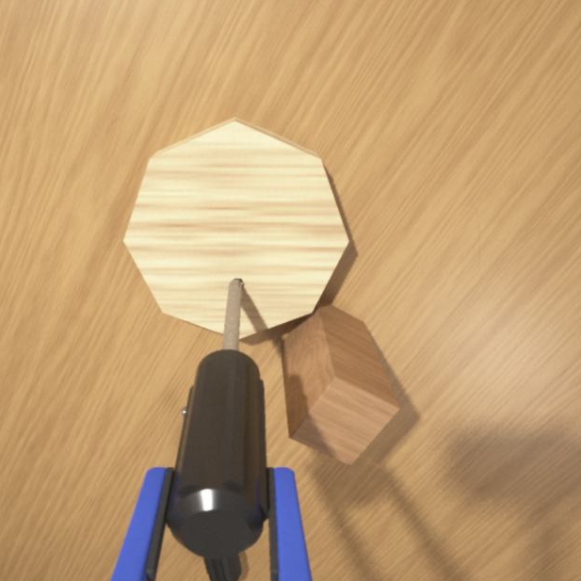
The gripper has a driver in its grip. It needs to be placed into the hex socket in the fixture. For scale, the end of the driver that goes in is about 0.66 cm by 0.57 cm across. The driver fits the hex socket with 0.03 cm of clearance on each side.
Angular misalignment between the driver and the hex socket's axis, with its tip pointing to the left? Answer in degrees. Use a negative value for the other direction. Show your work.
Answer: Tip at (235, 284)
50 mm back along its center line: (231, 332)
If it were straight, that would be at (231, 332)
The difference has a component of 0.0 px to the left
At about 2.44 px/mm, that's 0.0 / 2.44 = 0.0 mm
Its tail end leans asin(0.0 / 50) = 0° that way
=> 0
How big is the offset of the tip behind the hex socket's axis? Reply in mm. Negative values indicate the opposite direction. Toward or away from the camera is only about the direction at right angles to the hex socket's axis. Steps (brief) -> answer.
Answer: Tip at (235, 284), hex socket at (237, 284)
Gap along the axis ≈ 1.6 mm
Pushed straight in, it lands at (235, 283)
Its miss has a component of 1.0 px toward the viewer
Scale that way ≈ 1.84 px/mm
Offset = 1.0 / 1.84 = 0.5 mm
=> -0.5
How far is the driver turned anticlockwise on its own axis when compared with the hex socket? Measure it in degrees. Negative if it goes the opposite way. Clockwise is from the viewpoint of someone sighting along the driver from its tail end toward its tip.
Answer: 0
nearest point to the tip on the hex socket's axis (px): (237, 285)
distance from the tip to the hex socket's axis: 1.4 mm
